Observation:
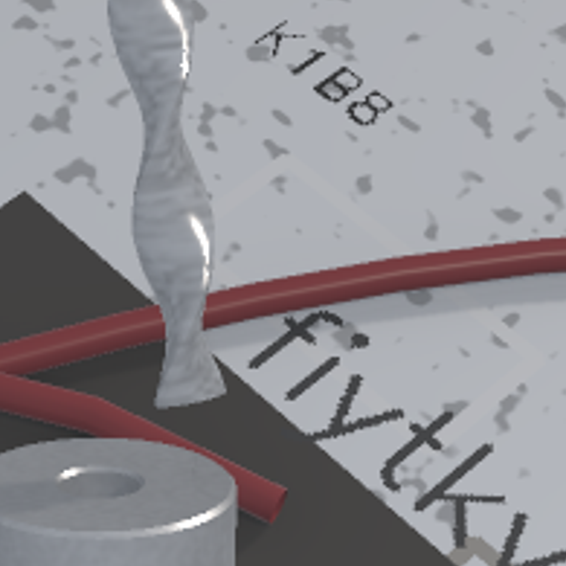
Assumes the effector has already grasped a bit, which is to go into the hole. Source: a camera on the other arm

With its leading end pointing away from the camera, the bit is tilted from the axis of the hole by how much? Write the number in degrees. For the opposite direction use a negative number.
-4
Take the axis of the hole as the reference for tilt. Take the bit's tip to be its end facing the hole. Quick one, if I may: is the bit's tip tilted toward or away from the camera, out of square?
Toward
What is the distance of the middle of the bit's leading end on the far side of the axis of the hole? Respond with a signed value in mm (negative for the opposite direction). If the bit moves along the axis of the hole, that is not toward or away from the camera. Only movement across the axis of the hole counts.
1
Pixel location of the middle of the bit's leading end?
(190, 398)
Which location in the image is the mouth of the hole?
(99, 481)
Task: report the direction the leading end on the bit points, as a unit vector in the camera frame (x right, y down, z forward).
[0.12, 0.95, 0.30]
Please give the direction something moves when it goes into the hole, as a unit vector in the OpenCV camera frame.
[0.00, 0.93, 0.37]
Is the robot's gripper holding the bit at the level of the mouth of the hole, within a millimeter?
no
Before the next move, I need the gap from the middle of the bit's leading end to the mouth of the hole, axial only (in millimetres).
6 mm
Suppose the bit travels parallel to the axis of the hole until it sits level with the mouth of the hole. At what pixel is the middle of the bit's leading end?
(189, 477)
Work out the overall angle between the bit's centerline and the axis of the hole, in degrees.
8°
